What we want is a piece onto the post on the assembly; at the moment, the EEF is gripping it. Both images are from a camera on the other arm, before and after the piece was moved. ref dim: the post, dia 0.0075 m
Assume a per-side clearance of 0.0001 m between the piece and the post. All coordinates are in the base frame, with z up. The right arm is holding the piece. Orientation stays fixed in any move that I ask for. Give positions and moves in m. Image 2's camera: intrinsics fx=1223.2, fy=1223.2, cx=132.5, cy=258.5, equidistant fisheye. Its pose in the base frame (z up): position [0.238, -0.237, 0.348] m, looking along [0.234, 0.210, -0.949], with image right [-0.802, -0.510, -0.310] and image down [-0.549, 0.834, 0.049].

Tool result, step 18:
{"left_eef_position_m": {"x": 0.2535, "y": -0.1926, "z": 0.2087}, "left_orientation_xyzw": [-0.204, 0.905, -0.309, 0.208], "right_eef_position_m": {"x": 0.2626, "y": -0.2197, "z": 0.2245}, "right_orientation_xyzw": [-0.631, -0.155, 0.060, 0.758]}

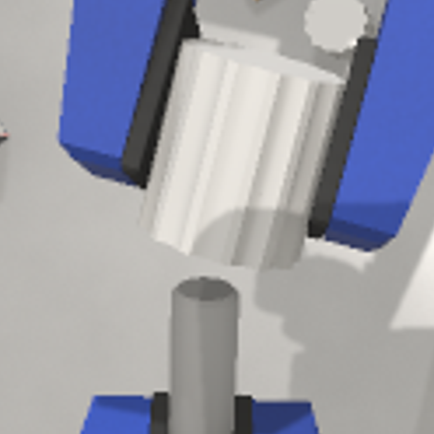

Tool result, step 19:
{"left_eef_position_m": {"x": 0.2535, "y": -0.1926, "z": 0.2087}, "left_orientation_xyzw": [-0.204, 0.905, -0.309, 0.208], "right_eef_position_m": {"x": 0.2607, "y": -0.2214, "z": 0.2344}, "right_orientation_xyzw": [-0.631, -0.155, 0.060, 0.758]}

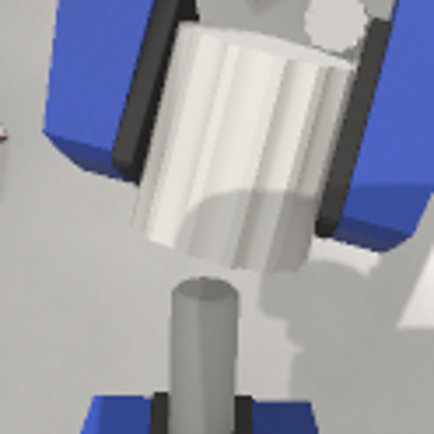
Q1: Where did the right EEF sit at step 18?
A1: {"x": 0.2626, "y": -0.2197, "z": 0.2245}
